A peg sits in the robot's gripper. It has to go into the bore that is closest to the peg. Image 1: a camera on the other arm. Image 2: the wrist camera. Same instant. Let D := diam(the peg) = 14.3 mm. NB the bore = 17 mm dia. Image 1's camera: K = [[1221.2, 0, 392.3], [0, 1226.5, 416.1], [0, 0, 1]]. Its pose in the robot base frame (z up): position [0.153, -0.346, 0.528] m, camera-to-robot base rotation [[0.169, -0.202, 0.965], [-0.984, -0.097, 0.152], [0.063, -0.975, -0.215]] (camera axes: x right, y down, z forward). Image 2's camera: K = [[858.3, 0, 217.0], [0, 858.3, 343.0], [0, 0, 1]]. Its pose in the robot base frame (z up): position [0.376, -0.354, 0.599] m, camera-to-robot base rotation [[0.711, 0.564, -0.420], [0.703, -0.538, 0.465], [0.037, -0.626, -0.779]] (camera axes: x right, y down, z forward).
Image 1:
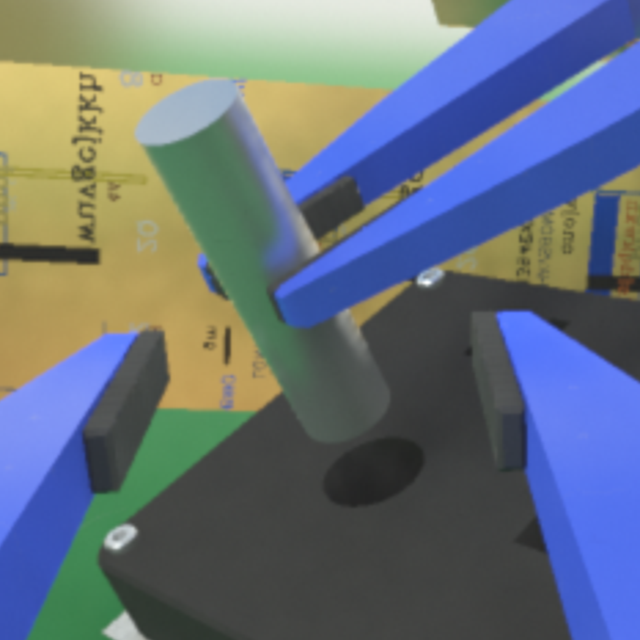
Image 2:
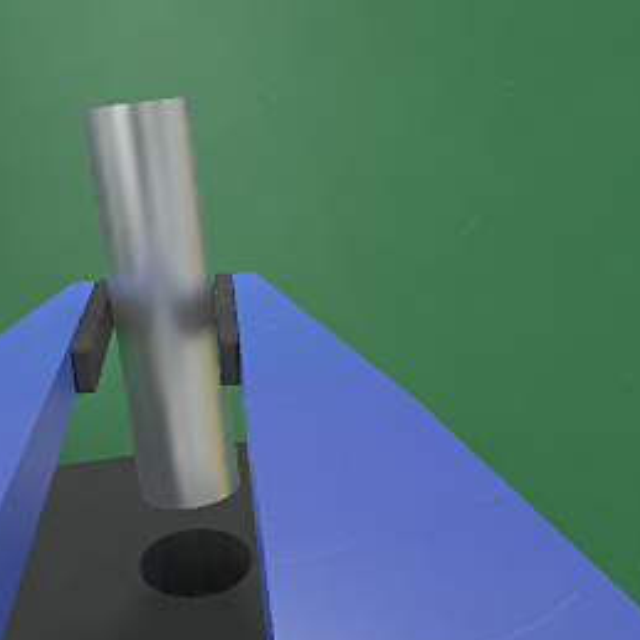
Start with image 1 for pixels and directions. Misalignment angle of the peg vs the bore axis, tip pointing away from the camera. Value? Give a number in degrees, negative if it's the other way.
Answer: 7

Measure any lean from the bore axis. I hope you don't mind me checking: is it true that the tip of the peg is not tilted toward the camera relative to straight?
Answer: Yes

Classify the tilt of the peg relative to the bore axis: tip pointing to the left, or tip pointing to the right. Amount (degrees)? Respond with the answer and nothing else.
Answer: 5° right

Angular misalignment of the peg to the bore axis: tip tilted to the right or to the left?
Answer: Right

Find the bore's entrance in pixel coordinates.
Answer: (373,471)

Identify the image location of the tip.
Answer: (346,408)

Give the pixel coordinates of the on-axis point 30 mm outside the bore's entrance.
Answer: (308,313)

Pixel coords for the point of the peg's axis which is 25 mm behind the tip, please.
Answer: (279,284)

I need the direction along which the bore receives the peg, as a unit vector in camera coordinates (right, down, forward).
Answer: [0.30, 0.79, 0.54]

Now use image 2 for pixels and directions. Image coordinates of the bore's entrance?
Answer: (195,561)

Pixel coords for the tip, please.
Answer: (190,487)

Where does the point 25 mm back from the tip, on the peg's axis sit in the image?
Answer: (166,319)

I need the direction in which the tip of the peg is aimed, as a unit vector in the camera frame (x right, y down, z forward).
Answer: [0.13, 0.96, 0.24]

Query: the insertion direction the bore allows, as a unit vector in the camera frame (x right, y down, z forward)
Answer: [0.05, 0.93, 0.36]

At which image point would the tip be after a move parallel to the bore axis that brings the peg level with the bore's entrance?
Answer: (196,560)

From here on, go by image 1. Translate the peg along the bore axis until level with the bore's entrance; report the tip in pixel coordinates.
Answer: (372,471)

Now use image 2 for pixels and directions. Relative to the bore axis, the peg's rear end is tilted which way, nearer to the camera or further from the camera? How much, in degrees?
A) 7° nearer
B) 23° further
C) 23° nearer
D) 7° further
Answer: D

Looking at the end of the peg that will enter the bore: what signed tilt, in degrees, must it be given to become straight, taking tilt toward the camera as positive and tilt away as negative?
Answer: -7°
